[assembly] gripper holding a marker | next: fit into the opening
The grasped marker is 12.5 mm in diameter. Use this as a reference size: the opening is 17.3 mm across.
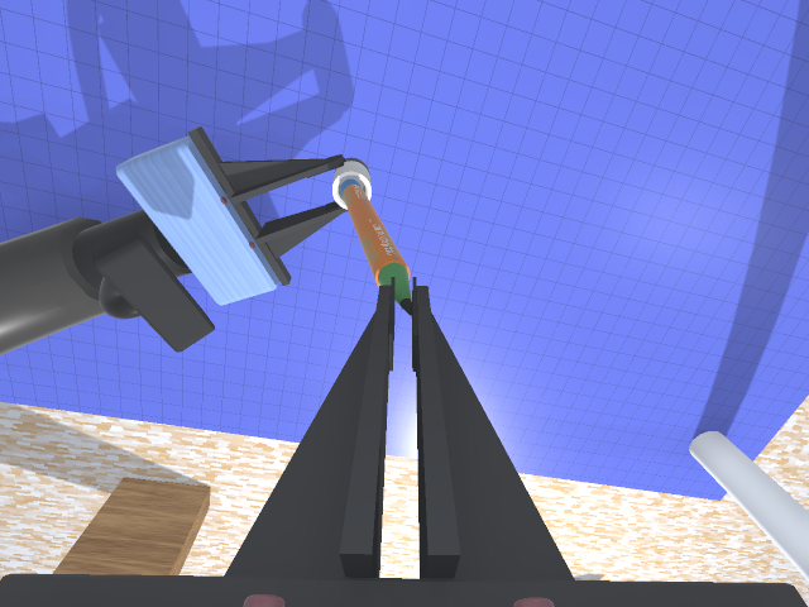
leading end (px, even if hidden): [350, 188]
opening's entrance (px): [352, 191]
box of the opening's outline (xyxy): [337, 177, 366, 205]
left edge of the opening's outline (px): [337, 190]
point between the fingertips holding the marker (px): [403, 295]
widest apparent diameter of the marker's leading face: 17 px
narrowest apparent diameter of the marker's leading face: 17 px
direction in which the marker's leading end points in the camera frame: [-0.24, -0.51, 0.83]
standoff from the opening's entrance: 0.9 mm
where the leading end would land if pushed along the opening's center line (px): [350, 188]
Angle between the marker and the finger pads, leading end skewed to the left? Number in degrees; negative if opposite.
+14
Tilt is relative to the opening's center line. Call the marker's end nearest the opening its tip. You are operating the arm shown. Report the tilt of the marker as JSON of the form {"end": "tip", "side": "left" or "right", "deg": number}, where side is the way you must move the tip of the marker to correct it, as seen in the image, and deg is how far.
{"end": "tip", "side": "right", "deg": 7}
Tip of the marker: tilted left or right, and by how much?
Left by 7°
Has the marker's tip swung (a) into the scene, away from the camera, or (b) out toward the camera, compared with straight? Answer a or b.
a
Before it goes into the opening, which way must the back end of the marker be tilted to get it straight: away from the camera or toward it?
The back end must be tilted 5° away from the camera.
